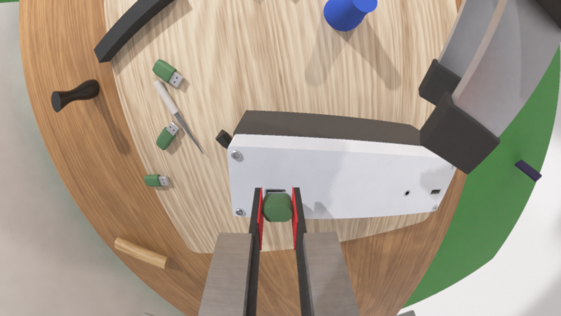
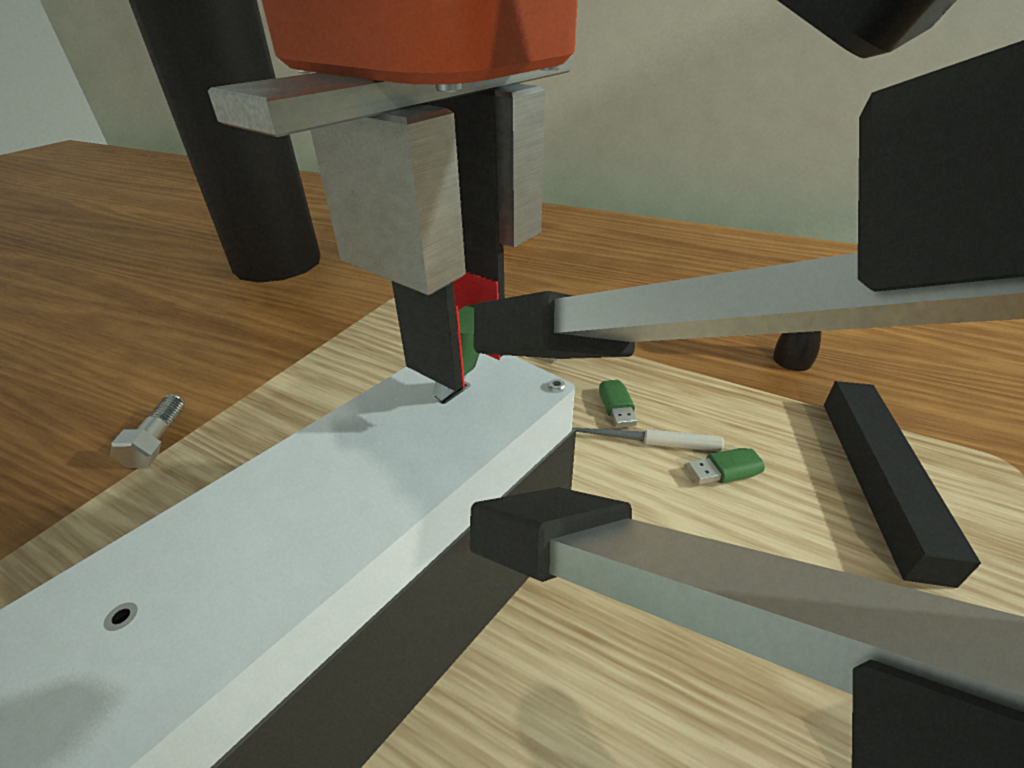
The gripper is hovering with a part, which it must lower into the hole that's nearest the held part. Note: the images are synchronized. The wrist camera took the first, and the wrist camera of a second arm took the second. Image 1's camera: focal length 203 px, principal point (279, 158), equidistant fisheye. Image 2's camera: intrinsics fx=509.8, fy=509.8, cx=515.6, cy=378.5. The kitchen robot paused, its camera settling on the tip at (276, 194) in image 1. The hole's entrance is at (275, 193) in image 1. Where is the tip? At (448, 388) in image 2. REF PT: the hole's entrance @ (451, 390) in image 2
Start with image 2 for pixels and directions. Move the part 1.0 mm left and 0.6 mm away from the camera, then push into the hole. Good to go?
Not yet. That move goes the wrong way. Tilt the part's rear end 14 deg left and 17 deg away from the camera, pivoting on its tip. Roll it 3 deg clockwise, as seen from its rear end. Shift the part 1.0 mm right and 0.6 mm away from the camera. Then guide it straight in.
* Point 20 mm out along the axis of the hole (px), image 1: (274, 212)
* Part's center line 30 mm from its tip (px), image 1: (277, 210)
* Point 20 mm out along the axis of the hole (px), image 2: (445, 344)
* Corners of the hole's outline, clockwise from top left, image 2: (434, 396), (458, 380), (468, 385), (443, 402)
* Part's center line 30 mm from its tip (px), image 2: (464, 332)
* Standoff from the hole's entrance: 1.9 mm
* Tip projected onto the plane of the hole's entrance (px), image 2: (448, 392)
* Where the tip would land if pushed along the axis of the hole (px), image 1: (276, 193)
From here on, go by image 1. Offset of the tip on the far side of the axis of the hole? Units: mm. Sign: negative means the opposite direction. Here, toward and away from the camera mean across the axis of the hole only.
0.2
